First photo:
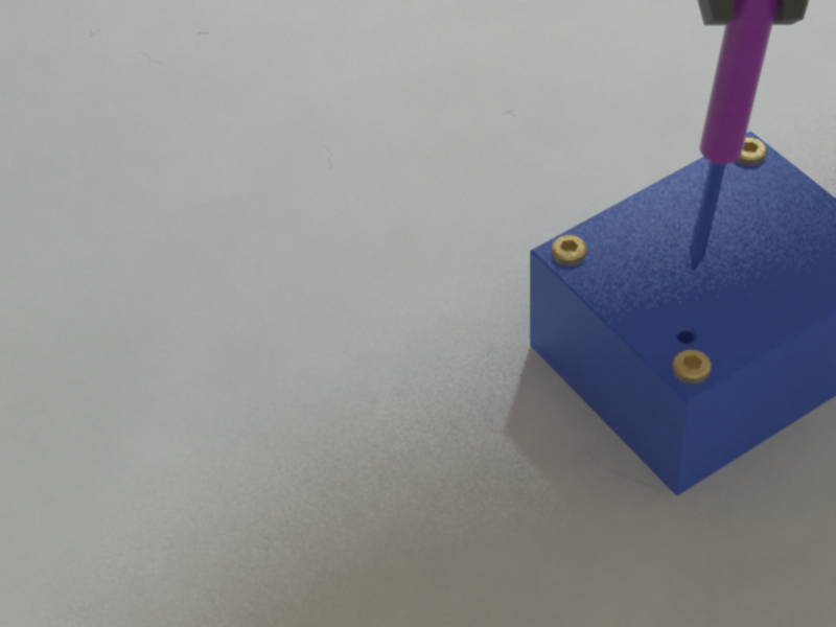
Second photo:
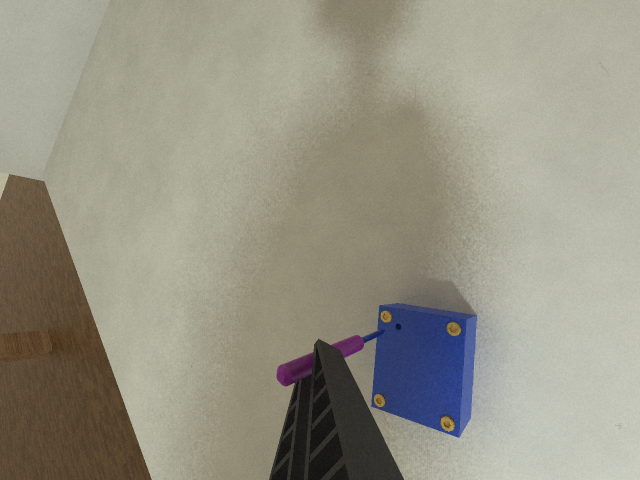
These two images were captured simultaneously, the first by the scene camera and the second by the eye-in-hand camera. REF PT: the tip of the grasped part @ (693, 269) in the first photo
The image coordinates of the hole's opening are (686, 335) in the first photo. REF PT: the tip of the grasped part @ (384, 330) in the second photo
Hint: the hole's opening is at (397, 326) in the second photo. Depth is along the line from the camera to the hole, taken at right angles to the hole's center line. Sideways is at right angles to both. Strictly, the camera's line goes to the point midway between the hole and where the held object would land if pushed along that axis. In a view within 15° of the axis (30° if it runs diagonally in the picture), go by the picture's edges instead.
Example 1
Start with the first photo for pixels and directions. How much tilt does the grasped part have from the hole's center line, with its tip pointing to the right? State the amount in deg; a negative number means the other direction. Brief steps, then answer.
Tip at (693, 269)
50 mm back along its center line: (744, 44)
If it were straight, that would be at (717, 49)
The difference has a component of 25.8 px to the right
At about 6.57 px/mm, that's 25.8 / 6.57 = 3.9 mm
Its back end leans asin(3.9 / 50) = 4° that way, so its tip points to the left
Answer: -4

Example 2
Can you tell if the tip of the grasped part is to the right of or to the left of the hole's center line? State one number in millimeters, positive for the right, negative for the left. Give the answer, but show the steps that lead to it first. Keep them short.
Tip at (693, 269), hole at (686, 335)
Gap along the axis ≈ 18.0 mm
Pushed straight in, it lands at (686, 335)
Its miss has a component of 0.1 px to the right
Scale that way ≈ 5.43 px/mm
Offset = 0.1 / 5.43 = 0.0 mm
Answer: 0.0

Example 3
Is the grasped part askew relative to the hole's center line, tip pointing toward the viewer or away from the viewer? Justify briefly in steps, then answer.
Tip at (693, 269)
50 mm back along its center line: (744, 44)
If it were straight, that would be at (717, 49)
The difference has a component of 8.5 px away from the viewer
At about 4.14 px/mm, that's 8.5 / 4.14 = 2.1 mm
Its back end leans asin(2.1 / 50) = 2° that way, so its tip points toward the viewer
Answer: toward
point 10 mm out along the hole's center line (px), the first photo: (689, 299)
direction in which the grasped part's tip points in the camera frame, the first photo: [-0.03, 0.68, 0.73]
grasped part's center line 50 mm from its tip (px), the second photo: (329, 355)
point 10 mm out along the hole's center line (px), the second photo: (390, 328)
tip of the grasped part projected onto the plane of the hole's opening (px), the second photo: (397, 326)
